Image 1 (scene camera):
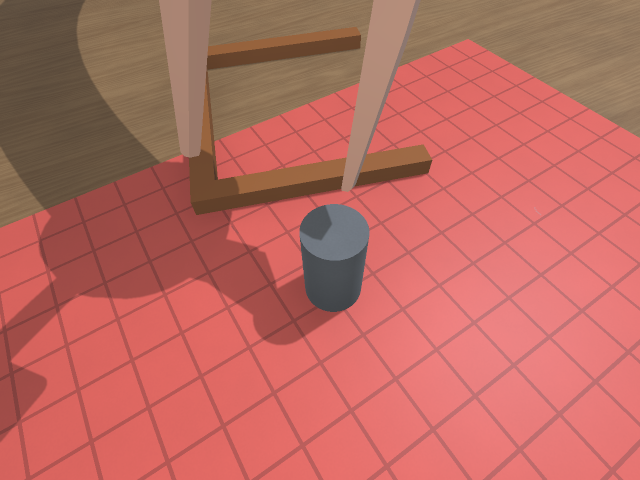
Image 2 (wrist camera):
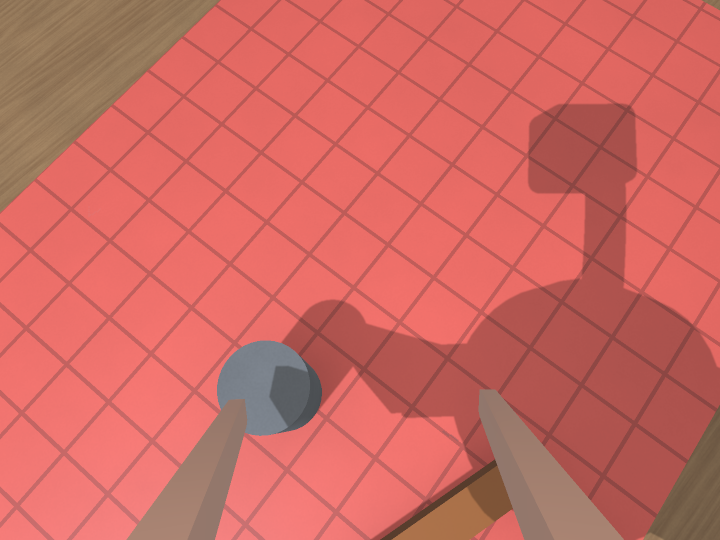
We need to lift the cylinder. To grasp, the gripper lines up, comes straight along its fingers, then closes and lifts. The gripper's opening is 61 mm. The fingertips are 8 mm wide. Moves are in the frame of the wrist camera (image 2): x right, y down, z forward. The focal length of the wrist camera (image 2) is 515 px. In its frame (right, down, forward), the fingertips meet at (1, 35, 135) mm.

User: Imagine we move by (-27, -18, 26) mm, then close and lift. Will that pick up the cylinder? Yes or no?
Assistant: No

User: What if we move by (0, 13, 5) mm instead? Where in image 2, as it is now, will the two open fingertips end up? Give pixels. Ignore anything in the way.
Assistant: (249, 454) and (475, 445)

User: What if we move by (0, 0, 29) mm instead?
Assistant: (266, 384) and (457, 377)

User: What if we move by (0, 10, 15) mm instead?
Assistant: (258, 430) and (468, 421)

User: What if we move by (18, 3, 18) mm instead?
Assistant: (319, 402) and (525, 394)
